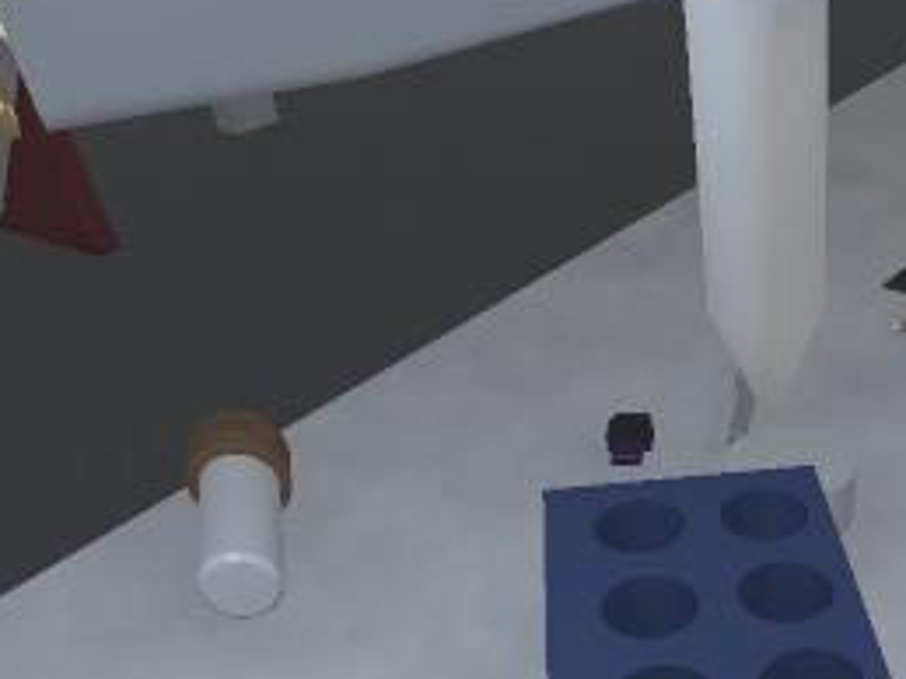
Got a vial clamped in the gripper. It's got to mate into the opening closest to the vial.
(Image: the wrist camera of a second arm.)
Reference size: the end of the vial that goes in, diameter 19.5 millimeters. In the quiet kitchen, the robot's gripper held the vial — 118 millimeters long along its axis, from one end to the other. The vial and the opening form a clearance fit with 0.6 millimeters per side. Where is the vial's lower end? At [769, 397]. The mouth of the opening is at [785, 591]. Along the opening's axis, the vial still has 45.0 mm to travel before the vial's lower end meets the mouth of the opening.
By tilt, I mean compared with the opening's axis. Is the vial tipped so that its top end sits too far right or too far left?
left
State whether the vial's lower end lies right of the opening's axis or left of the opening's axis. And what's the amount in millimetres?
Left, 3.3 mm
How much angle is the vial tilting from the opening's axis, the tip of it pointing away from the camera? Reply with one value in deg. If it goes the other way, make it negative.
2
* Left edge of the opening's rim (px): [737, 591]
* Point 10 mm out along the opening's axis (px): [786, 552]
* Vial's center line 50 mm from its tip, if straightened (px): [769, 80]
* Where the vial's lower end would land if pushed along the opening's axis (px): [770, 594]
